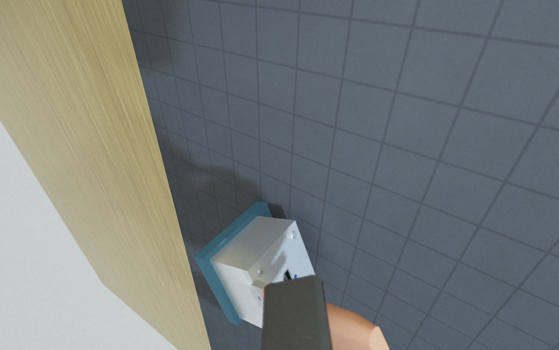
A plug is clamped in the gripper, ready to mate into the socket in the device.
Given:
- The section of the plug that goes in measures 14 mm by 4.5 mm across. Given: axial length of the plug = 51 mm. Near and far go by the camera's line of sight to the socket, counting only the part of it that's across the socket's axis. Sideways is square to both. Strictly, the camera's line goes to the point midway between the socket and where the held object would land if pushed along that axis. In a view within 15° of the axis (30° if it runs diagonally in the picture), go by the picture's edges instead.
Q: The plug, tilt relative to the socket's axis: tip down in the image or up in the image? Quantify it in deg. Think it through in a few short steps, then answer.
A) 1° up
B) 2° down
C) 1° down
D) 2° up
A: Tip at [259, 295]
50 mm back along its center line: [377, 347]
If it were straight, that would be at [383, 341]
The difference has a component of 6.8 px down in the image
At about 3.96 px/mm, that's 6.8 / 3.96 = 1.7 mm
Its tail end leans asin(1.7 / 50) = 2° that way, so its tip points up in the image
Answer: D

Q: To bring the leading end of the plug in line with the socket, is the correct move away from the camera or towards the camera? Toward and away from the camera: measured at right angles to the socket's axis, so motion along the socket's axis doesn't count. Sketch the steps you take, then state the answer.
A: Tip at [259, 295], socket at [289, 283]
Gap along the axis ≈ 12.5 mm
Pushed straight in, it lands at [238, 288]
Its miss has a component of 47.2 px towards the camera
Scale that way ≈ 1.42 px/mm
Offset = 47.2 / 1.42 = 33.2 mm
Answer: Away

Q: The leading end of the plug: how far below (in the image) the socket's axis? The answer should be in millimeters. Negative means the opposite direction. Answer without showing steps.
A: 8.6

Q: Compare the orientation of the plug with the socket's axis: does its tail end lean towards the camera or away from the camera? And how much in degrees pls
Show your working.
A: If it were straight, the plug would be seen about 48° from end-on
It's seen about 45° from end-on
Its tail end leans 48 - 45 = 3° towards the camera, so its tip points away from the camera
Answer: Towards, 3°

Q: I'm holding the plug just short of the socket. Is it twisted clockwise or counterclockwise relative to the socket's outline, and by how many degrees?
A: Counterclockwise, 6 degrees.
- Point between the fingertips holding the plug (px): [303, 307]
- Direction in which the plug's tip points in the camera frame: [-0.69, 0.01, 0.72]
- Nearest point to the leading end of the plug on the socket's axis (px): [309, 289]
